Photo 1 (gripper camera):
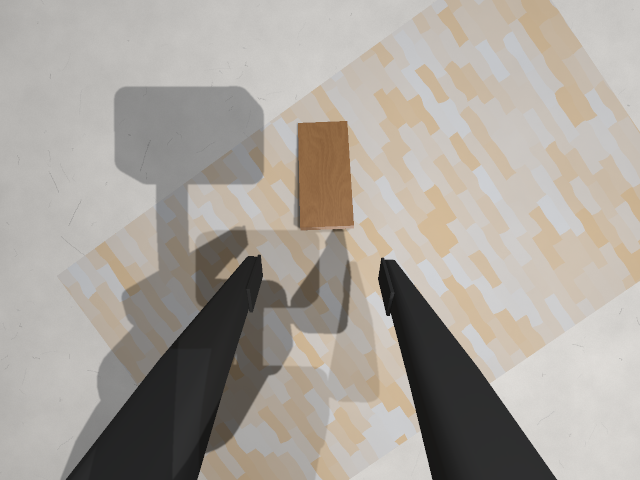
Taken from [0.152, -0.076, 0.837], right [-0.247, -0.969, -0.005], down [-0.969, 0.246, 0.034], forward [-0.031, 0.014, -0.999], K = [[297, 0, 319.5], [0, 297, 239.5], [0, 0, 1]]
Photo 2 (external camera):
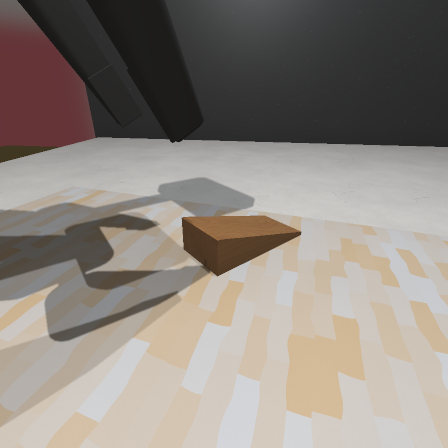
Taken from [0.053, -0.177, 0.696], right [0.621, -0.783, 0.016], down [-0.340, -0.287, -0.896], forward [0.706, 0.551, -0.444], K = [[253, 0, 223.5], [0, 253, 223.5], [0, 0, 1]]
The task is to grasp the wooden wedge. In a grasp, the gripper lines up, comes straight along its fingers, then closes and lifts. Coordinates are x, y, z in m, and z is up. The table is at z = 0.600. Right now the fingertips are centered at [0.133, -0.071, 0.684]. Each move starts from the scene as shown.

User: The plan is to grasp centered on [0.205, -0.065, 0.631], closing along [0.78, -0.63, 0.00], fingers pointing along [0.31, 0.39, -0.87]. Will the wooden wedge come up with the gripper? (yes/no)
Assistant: no

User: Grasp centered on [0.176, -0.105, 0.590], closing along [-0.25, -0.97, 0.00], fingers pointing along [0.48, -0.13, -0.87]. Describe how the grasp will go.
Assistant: A finger hits the wooden wedge on the way in.

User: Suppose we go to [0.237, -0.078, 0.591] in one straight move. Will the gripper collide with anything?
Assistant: Yes.

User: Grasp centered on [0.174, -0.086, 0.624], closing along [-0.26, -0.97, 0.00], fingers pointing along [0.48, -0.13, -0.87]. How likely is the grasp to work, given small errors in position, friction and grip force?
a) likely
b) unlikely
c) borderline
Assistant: c

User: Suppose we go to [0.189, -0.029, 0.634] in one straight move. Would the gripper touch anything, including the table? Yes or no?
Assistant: No

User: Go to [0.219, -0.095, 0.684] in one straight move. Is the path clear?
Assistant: Yes.

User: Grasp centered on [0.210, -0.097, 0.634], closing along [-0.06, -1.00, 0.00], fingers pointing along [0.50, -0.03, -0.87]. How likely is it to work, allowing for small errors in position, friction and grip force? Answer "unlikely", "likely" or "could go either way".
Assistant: unlikely

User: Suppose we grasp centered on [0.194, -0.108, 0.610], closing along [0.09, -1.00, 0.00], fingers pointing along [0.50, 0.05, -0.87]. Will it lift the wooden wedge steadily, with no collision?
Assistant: No.
